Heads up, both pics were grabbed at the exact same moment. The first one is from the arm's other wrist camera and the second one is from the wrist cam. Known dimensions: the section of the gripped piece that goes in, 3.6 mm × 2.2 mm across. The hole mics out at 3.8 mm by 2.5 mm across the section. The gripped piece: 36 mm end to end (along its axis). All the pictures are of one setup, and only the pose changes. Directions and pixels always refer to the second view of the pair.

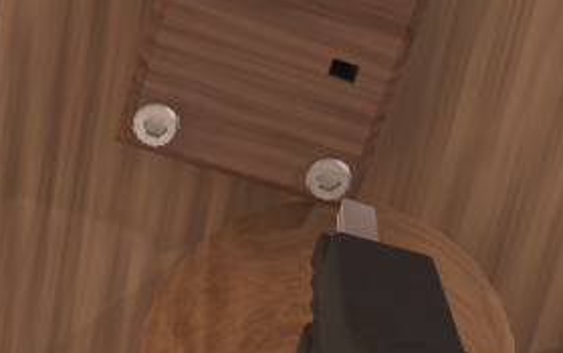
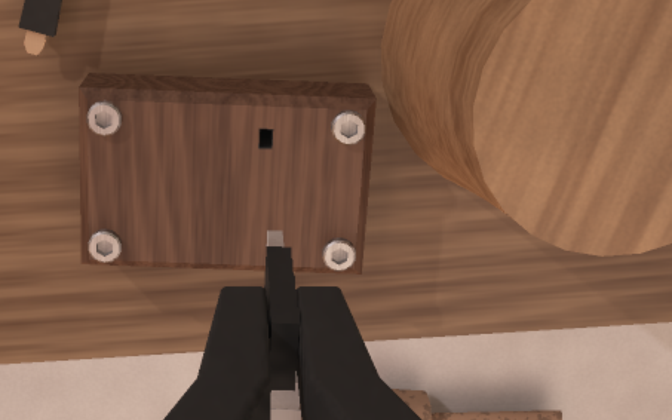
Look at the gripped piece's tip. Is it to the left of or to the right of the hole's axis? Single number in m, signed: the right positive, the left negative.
0.000
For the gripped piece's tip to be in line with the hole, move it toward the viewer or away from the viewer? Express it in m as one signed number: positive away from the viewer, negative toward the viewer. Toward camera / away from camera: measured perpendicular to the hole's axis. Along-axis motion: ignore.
0.000
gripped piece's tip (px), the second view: [274, 241]

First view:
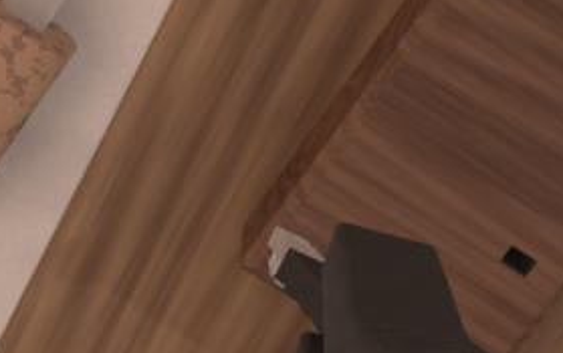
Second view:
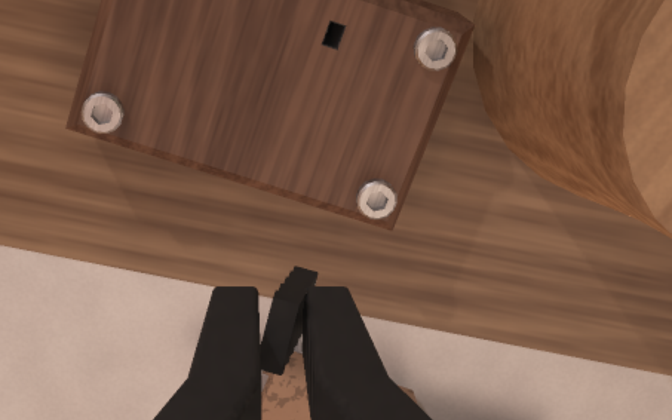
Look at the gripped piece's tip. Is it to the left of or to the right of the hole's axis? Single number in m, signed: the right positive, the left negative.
-0.014
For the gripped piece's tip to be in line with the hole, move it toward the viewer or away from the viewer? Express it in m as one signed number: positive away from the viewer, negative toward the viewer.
-0.030
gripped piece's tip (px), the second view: [307, 285]

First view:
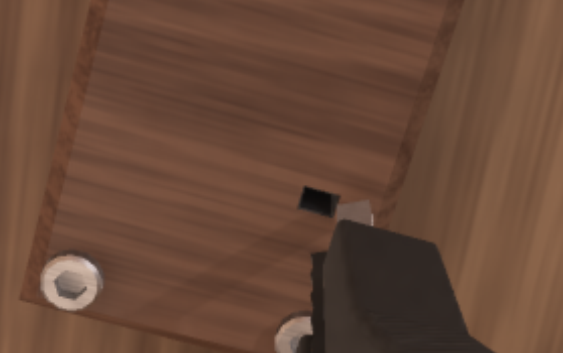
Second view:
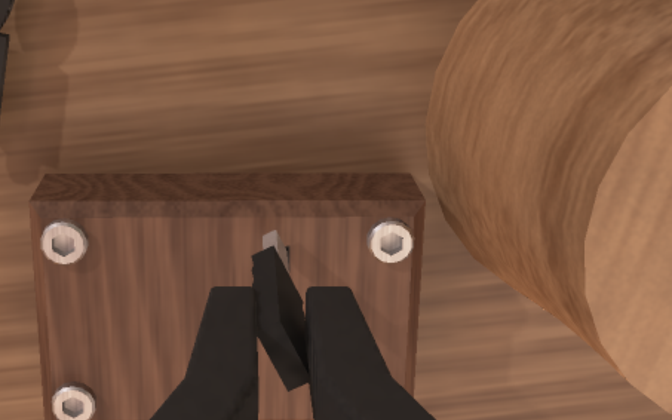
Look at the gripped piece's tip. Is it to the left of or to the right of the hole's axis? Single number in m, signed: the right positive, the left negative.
-0.001
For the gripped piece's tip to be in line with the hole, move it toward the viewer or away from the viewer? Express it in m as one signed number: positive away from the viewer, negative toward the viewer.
+0.004
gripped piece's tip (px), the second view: [274, 242]

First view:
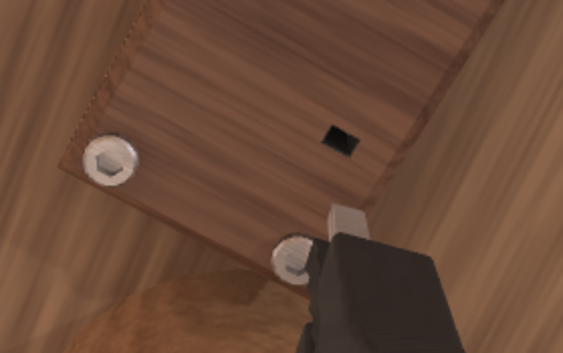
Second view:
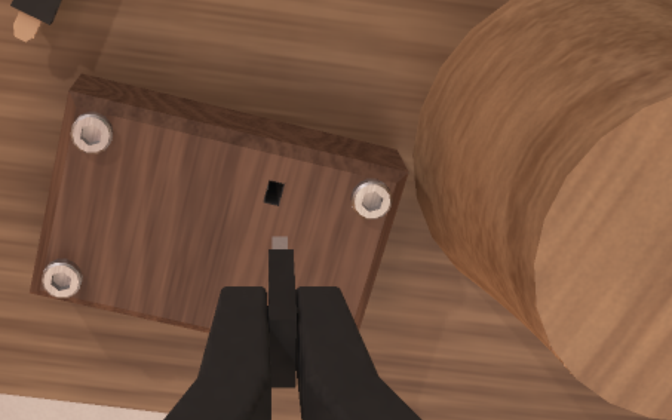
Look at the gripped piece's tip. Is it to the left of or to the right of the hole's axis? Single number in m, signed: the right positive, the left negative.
0.000
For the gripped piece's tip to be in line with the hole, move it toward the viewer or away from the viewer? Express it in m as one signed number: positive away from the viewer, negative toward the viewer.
0.000
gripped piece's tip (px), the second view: [279, 247]

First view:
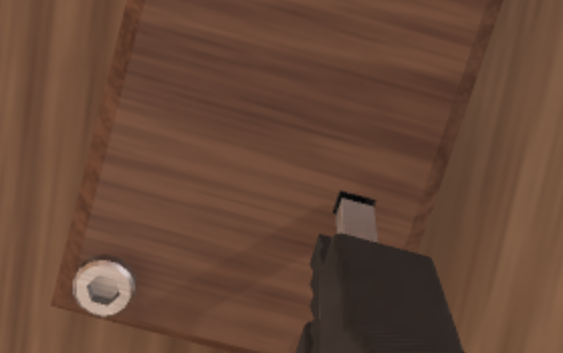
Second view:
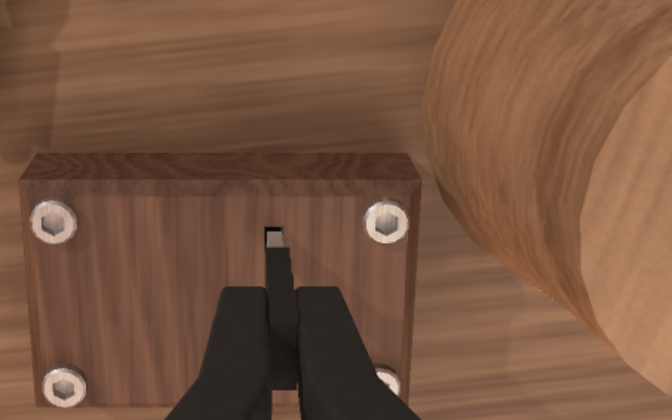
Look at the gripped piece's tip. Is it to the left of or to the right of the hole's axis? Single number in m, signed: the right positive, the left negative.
0.000
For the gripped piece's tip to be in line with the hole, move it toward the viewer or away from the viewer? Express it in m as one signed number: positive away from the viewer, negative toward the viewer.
0.000
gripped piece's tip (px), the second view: [274, 242]

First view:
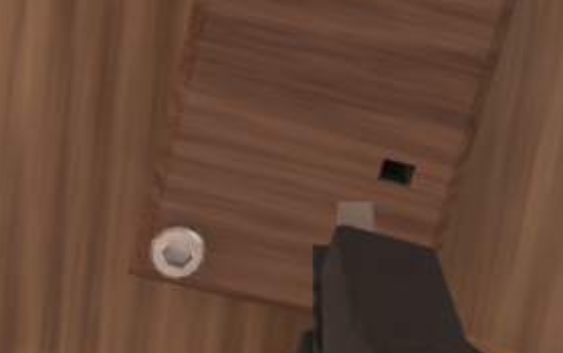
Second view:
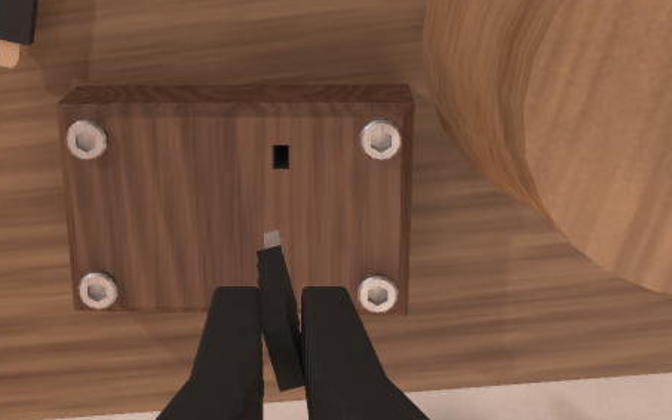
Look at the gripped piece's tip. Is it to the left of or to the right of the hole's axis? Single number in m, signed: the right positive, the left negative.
+0.001
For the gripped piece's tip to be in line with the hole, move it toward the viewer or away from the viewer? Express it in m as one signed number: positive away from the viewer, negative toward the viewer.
-0.007
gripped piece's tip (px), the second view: [274, 242]
